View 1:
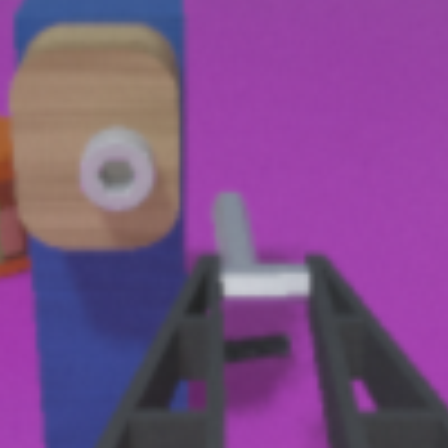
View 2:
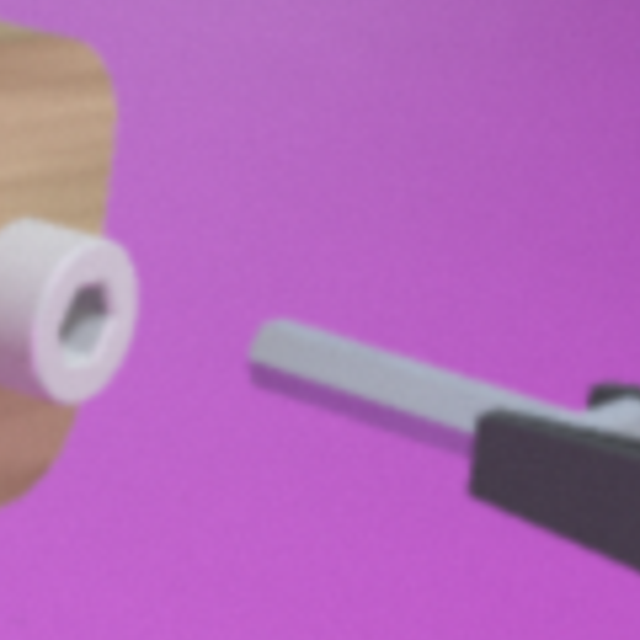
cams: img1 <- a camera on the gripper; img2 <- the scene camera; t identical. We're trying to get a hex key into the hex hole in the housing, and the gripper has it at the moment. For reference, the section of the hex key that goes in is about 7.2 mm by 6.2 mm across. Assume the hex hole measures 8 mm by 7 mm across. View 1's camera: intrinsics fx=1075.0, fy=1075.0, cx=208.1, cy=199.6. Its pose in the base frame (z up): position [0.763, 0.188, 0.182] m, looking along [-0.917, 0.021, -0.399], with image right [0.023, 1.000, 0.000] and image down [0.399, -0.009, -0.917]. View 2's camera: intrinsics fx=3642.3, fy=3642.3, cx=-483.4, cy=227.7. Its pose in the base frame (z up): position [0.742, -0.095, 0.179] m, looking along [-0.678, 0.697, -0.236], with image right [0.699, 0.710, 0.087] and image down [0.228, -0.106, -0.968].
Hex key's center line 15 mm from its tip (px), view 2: [401, 396]
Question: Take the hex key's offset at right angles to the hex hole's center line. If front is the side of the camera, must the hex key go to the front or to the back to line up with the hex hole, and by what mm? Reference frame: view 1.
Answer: To the front, 3.9 mm.
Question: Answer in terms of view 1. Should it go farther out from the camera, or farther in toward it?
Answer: Farther in toward the camera, 3.9 mm.
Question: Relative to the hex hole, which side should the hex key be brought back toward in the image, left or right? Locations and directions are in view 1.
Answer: Left
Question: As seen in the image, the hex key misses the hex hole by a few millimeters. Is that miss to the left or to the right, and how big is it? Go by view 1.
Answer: To the right, 23.5 mm
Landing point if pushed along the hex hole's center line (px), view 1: [228, 196]
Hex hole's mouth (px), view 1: [116, 177]
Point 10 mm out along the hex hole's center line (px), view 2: [177, 351]
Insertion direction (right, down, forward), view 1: [-0.02, -0.40, 0.92]
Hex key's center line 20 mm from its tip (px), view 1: [236, 250]
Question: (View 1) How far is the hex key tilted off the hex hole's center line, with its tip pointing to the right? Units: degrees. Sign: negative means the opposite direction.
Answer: -2
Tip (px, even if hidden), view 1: [229, 204]
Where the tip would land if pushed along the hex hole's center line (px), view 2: [227, 340]
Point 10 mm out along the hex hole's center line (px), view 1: [114, 196]
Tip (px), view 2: [264, 351]
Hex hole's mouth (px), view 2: [87, 323]
